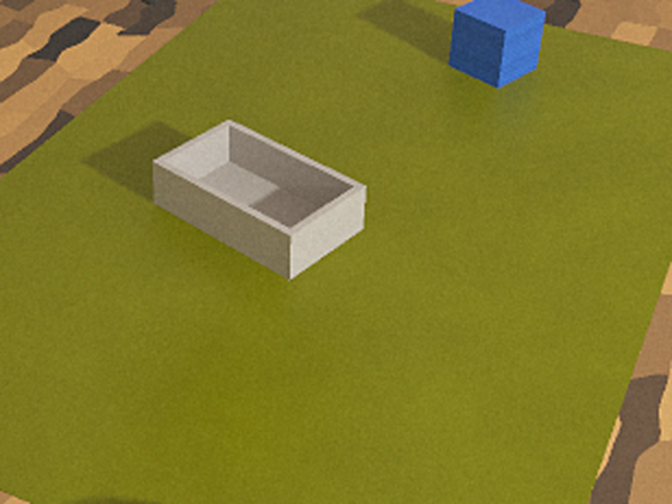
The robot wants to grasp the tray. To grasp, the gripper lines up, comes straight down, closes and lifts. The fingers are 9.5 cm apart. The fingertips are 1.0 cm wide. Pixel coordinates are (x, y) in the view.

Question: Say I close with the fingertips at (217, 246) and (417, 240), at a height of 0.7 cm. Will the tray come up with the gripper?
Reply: No
